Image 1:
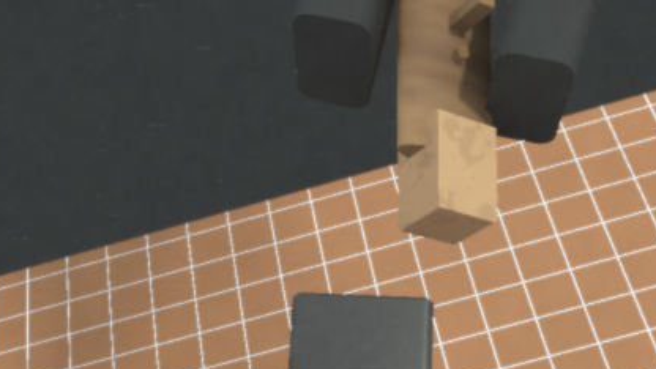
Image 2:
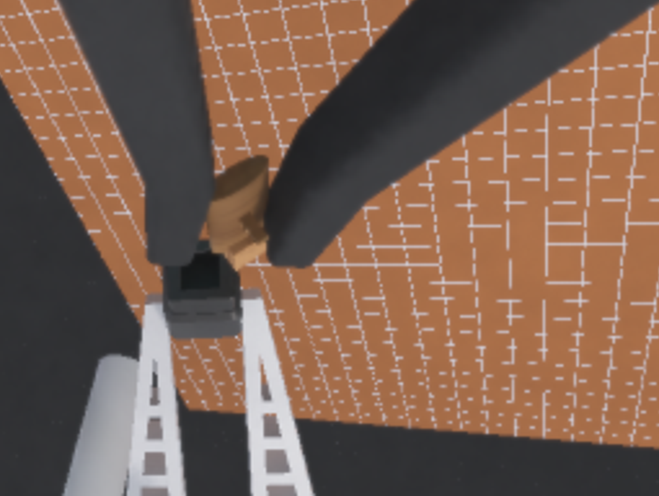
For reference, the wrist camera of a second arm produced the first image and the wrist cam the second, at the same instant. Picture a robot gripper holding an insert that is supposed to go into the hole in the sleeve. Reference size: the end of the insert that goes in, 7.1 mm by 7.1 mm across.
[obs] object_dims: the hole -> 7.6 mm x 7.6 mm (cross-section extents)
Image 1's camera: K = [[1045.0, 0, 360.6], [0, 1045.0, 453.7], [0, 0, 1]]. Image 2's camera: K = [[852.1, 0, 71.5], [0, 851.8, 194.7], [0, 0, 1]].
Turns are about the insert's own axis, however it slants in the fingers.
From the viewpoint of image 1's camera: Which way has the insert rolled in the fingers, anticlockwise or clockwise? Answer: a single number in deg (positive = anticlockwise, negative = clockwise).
-32

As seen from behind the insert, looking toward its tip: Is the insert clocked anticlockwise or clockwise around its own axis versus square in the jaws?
Anticlockwise

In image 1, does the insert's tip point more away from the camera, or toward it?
Toward

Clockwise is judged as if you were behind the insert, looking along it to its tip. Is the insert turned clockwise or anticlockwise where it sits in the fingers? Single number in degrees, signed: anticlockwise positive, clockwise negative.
32
